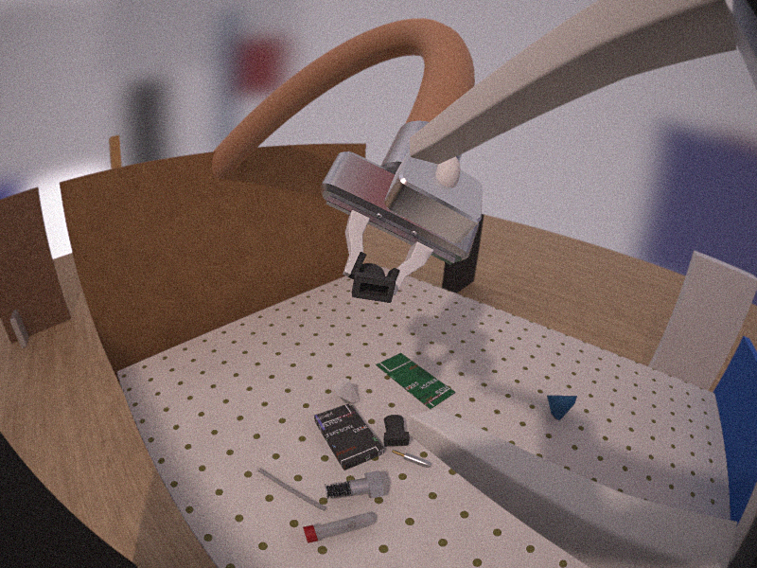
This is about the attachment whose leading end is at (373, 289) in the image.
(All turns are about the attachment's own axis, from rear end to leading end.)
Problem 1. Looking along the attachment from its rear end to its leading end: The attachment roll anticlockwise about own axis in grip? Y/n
no
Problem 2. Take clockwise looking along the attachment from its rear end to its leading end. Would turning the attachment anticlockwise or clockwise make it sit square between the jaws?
anticlockwise
